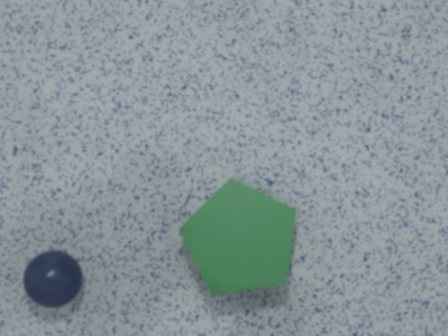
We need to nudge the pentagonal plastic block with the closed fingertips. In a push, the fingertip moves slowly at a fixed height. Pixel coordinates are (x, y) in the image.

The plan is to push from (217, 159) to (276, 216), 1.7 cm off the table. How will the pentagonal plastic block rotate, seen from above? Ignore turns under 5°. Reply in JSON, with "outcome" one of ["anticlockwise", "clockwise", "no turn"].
{"outcome": "clockwise"}
